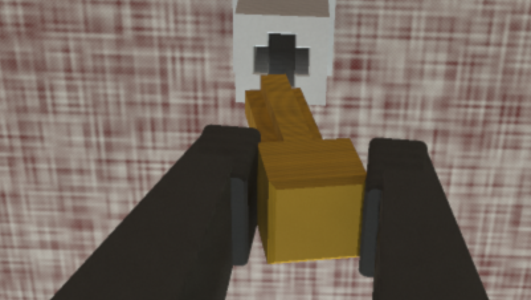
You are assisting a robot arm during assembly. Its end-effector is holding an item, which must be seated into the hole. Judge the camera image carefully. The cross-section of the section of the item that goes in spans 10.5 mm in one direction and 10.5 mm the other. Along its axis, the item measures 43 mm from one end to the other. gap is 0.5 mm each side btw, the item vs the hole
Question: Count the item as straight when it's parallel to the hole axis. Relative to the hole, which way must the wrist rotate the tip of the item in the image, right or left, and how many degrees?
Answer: Right, 11 degrees
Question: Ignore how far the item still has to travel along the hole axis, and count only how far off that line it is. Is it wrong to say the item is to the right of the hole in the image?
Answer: Yes
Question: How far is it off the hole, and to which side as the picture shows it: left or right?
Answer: 1 mm to the left
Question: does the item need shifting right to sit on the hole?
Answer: yes
